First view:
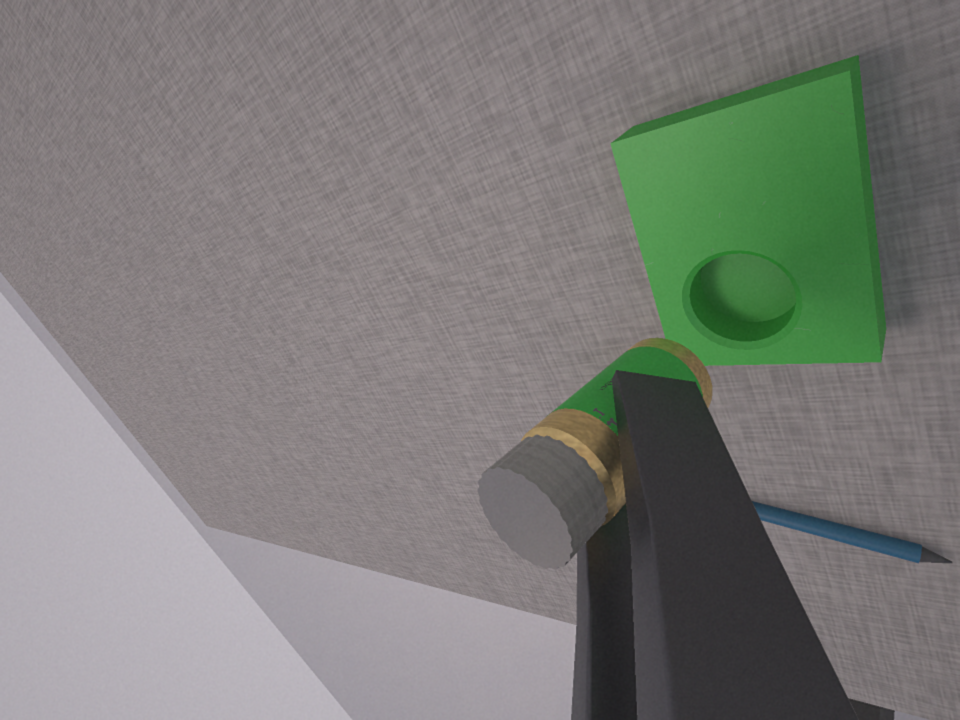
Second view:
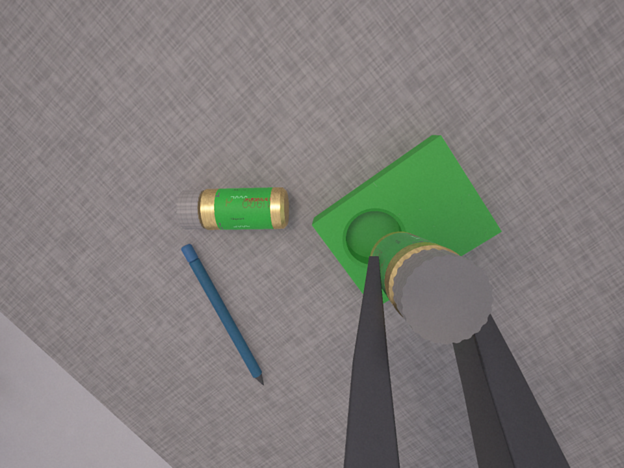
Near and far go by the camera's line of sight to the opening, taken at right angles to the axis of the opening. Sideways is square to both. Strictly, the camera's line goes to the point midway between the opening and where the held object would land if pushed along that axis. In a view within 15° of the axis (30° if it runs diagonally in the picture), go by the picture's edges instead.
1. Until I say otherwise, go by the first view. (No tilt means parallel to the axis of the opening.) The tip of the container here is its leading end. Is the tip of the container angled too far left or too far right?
Too far right

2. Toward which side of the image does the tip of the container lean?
Right

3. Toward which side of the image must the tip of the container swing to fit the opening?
Left

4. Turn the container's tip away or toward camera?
toward

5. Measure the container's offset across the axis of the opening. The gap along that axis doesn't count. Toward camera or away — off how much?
5 mm toward the camera.

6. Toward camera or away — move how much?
5 mm away from the camera.

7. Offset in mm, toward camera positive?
5 mm

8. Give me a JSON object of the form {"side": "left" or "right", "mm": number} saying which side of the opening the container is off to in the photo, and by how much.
{"side": "left", "mm": 7}

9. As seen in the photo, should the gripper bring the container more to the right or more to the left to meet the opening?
It should bring it more to the right.

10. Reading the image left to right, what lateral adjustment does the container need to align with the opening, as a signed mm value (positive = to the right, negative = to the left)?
+7 mm
